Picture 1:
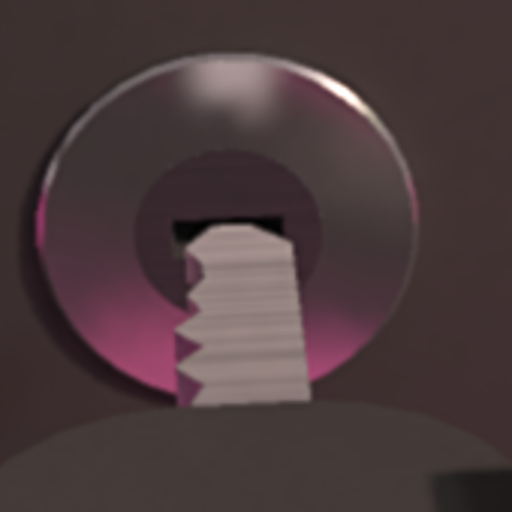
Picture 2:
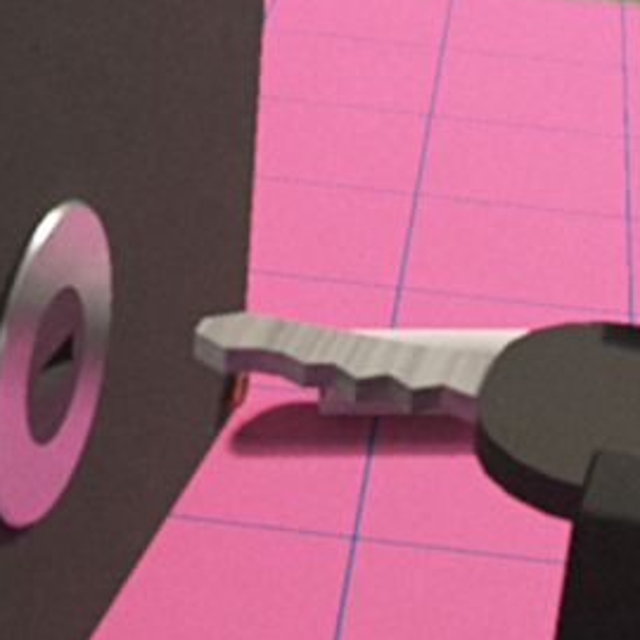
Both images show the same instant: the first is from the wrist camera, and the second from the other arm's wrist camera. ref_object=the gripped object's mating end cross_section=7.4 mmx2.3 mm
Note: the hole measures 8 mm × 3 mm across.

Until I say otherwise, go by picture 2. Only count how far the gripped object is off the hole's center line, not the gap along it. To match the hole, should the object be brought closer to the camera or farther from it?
Farther
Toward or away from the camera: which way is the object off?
Toward the camera
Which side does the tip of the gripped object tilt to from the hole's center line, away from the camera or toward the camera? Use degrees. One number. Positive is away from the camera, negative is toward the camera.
0
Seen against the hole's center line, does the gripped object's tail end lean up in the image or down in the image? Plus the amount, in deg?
0°
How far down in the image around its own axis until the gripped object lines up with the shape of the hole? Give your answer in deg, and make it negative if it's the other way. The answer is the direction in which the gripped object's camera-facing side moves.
0
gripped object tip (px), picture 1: [231, 242]
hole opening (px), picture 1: [228, 236]
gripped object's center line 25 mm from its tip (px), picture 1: [242, 448]
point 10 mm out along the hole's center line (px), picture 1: [231, 299]
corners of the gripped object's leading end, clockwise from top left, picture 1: [213, 226], [248, 225], [249, 258], [215, 260]
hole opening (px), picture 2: [55, 365]
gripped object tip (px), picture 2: [199, 337]
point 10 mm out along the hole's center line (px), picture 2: [171, 388]
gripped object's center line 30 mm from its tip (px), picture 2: [569, 410]
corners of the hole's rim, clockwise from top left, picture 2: [73, 328], [73, 360], [37, 404], [37, 371]
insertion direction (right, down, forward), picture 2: [-0.96, -0.20, 0.18]
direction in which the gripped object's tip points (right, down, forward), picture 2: [-0.96, -0.20, 0.18]
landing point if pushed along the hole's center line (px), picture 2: [57, 310]
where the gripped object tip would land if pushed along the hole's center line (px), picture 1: [227, 171]
